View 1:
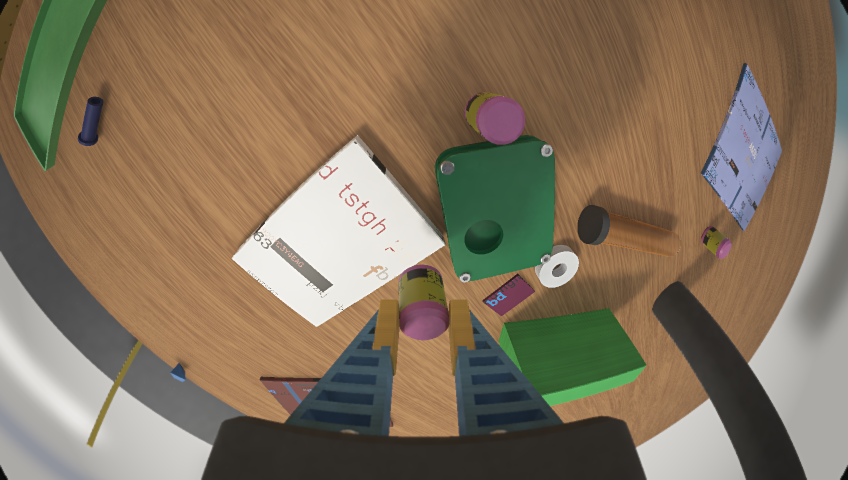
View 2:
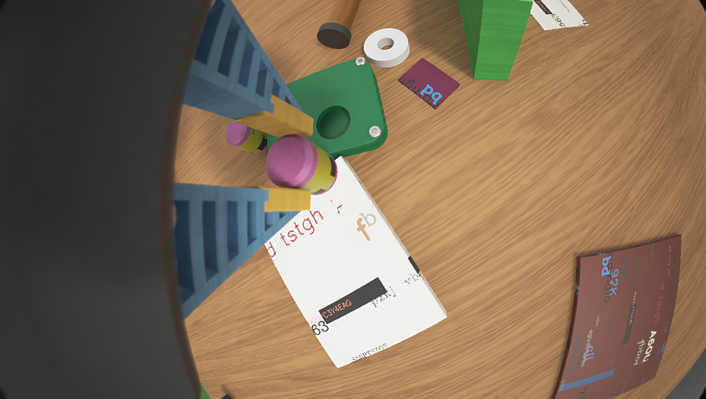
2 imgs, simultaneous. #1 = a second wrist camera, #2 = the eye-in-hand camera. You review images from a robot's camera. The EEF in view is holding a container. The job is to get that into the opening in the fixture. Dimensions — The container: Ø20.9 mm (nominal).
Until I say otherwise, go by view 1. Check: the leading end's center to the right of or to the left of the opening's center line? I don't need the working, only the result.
Left
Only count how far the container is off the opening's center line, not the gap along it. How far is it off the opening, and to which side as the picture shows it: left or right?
37 mm to the left
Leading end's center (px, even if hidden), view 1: (420, 278)
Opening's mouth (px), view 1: (484, 237)
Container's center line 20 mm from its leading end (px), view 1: (423, 309)
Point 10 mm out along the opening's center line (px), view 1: (488, 247)
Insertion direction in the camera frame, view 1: [-0.09, -0.53, 0.85]
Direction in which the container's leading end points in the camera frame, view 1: [-0.07, -0.58, 0.81]
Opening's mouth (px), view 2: (332, 122)
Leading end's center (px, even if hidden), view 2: (318, 173)
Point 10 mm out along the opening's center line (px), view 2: (325, 115)
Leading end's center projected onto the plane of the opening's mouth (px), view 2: (338, 182)
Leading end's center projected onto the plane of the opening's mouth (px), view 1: (416, 250)
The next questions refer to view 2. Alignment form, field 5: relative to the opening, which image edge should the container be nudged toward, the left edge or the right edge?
Left edge
